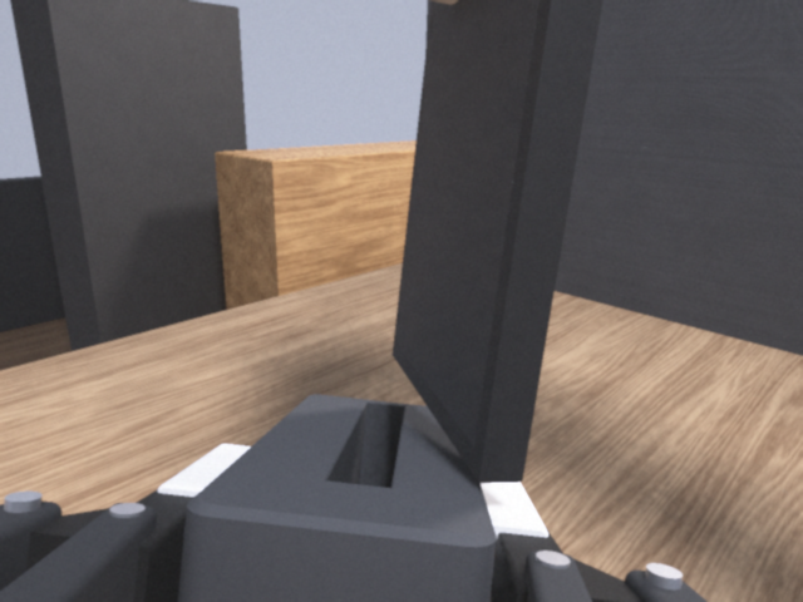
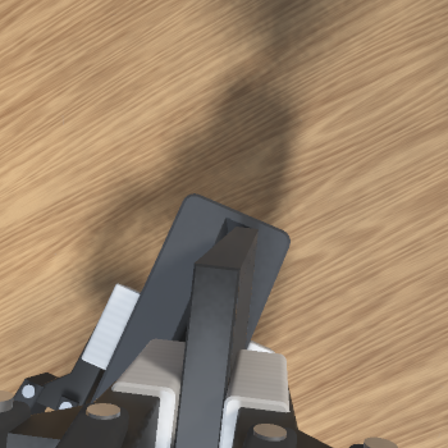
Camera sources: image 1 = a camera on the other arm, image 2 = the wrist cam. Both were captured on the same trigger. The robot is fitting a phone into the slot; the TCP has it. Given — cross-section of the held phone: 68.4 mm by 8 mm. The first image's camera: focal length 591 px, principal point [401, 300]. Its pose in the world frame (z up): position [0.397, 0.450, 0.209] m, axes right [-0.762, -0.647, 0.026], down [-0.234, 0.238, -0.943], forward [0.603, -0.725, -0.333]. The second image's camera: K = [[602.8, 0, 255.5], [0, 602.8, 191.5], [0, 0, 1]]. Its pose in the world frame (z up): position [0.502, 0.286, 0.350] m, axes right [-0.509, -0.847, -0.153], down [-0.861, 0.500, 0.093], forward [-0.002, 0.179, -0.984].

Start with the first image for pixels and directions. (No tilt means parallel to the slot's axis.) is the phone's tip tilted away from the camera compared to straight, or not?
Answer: yes
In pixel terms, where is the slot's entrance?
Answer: [376, 432]
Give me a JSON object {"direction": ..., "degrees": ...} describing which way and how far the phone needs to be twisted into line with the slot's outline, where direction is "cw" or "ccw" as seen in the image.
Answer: {"direction": "cw", "degrees": 17}
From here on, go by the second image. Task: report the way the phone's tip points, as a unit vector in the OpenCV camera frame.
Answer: [0.03, 0.00, 1.00]
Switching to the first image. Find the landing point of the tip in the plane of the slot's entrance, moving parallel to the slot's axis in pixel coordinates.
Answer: [438, 438]
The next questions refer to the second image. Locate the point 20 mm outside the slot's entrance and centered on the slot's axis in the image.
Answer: [197, 310]
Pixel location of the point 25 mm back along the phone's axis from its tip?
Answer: [231, 340]
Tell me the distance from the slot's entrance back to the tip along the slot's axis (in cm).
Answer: 0.76
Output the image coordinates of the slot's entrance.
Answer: [200, 310]
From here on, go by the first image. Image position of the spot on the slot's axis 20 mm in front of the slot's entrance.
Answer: [385, 344]
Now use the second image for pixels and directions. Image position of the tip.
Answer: [236, 322]
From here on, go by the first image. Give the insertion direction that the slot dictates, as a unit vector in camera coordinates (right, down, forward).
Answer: [-0.10, 0.99, 0.01]
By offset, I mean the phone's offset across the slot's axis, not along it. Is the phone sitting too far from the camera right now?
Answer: Yes
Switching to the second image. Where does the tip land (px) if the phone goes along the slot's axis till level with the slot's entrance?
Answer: [236, 322]
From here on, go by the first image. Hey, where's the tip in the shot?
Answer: [441, 405]
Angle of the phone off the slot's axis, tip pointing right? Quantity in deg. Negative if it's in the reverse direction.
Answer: -1
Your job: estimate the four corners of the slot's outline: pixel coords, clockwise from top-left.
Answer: [367, 401], [405, 405], [391, 487], [325, 480]
